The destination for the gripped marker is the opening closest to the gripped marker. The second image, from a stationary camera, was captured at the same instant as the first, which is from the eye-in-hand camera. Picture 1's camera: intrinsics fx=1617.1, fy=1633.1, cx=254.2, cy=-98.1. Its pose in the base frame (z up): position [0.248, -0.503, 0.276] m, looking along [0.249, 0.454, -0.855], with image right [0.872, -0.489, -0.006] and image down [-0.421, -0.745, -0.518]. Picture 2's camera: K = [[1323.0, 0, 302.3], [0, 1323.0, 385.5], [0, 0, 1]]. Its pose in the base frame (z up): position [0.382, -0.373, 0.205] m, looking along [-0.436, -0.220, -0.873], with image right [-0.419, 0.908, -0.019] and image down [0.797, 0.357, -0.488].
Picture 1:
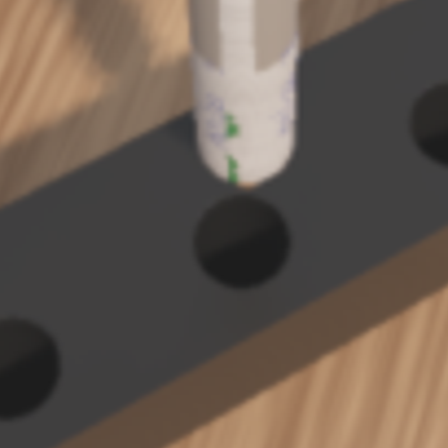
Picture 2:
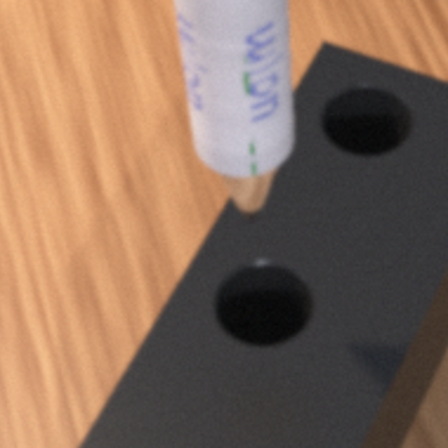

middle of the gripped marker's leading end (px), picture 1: (246, 185)
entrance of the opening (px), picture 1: (241, 239)
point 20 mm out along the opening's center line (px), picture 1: (239, 192)
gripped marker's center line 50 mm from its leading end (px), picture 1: (242, 25)
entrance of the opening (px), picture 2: (264, 303)
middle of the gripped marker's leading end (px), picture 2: (251, 219)
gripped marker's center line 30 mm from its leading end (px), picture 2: (237, 66)
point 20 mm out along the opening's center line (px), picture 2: (257, 225)
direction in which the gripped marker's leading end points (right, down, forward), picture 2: [0.02, 0.49, 0.87]
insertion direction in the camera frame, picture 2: [0.02, 0.49, 0.87]
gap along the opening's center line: 22 mm
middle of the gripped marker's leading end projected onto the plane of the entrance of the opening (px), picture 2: (259, 306)
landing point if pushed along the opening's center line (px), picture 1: (248, 239)
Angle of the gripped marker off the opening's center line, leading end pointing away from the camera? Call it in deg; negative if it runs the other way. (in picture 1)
0.0
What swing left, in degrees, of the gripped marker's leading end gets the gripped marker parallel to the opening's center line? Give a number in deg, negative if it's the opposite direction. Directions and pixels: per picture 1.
0.0
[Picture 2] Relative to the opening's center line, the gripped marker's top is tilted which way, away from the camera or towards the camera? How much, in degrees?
0.0°
